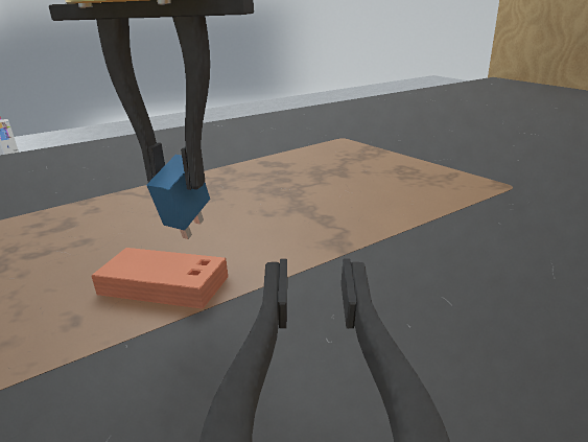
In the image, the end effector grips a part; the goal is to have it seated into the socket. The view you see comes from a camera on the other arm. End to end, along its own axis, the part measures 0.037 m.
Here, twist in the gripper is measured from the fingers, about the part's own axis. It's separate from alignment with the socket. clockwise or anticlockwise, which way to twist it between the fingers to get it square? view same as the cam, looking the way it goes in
anticlockwise

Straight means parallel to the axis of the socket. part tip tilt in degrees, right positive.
9

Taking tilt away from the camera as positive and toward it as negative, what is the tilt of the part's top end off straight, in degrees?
-16°

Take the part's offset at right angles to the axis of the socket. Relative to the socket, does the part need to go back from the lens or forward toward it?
Back from the lens, 12.5 mm.

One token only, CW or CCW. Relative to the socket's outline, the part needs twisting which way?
CCW

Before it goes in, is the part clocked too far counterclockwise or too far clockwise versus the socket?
clockwise

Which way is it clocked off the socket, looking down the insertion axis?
Clockwise
